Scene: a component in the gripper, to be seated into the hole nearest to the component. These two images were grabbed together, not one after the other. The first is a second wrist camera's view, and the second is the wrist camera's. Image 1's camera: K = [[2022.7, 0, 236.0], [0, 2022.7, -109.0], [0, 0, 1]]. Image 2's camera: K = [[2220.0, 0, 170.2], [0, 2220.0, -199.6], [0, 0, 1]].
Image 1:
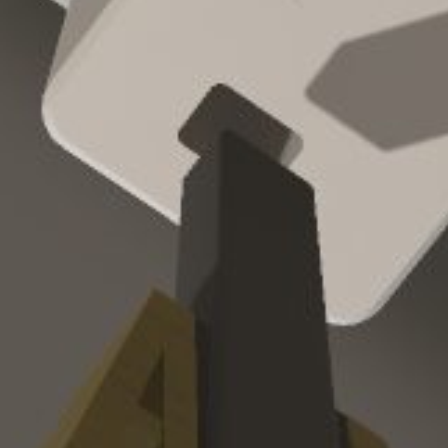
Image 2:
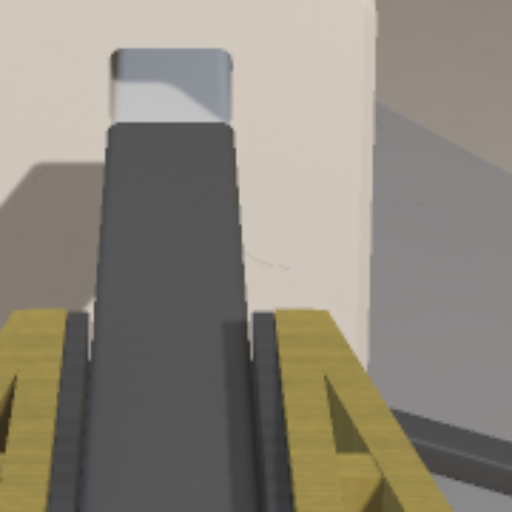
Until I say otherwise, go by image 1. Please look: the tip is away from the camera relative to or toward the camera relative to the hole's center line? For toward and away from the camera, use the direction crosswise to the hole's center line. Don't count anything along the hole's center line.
toward

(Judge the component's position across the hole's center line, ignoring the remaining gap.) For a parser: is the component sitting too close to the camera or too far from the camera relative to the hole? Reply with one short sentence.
It is too close to the camera.
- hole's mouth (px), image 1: (240, 139)
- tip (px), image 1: (248, 187)
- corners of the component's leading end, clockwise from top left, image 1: (223, 125), (318, 189), (272, 248), (178, 185)
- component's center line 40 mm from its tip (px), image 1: (251, 419)
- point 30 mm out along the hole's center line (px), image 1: (241, 278)
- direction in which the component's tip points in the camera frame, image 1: [0.00, -0.23, 0.97]
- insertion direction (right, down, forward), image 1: [0.00, -0.23, 0.97]
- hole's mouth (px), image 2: (170, 88)
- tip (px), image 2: (170, 162)
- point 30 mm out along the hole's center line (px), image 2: (171, 243)
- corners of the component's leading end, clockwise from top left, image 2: (106, 122), (234, 122), (233, 202), (107, 202)
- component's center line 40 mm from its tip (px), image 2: (170, 427)
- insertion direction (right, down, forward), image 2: [0.00, -0.23, 0.97]
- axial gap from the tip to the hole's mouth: 13 mm
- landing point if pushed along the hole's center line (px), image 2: (170, 99)
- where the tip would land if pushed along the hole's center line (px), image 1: (247, 131)
